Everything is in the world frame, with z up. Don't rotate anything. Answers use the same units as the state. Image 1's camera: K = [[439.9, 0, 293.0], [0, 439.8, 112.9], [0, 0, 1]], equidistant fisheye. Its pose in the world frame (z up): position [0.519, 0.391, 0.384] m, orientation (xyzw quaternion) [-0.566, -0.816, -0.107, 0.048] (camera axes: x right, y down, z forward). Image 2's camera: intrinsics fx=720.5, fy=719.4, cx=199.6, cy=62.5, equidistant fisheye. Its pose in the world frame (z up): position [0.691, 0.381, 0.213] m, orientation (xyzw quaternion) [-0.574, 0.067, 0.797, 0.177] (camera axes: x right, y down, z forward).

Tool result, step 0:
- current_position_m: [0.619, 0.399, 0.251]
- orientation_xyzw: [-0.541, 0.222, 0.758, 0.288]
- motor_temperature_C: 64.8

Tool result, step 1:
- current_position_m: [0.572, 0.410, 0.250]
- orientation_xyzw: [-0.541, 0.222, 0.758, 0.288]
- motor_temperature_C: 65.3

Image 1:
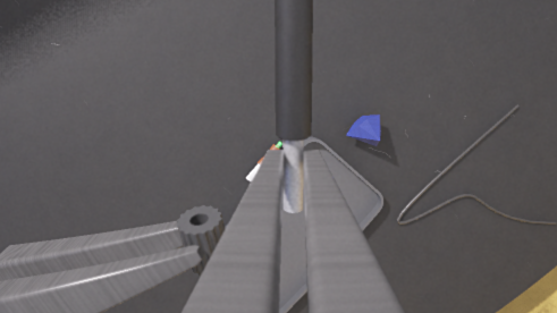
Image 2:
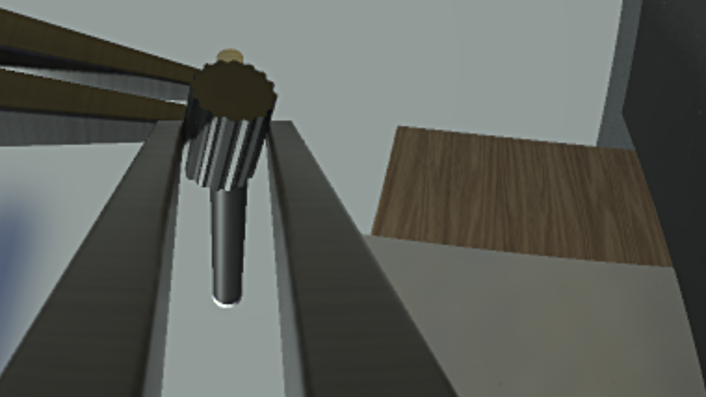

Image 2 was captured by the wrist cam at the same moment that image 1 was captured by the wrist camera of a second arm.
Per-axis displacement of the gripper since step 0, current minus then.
[-0.047, 0.011, -0.001]
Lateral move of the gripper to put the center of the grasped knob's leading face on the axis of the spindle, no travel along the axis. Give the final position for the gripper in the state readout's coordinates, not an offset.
[0.562, 0.437, 0.256]
